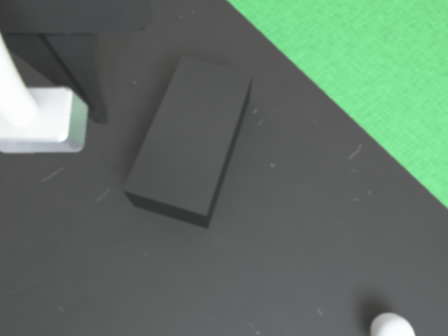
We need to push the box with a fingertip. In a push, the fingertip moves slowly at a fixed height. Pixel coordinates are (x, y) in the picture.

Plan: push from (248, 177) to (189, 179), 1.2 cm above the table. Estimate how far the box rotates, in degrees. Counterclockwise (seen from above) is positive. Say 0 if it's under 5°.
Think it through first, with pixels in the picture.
In the picture, it goes mostly left.
The center of mass is at (194, 139). Projected to the push's height, it's at (195, 144).
The push's line passes below the center of mass.
Pushing left, below the center of mass, turns it clockwise.
Answer: -27
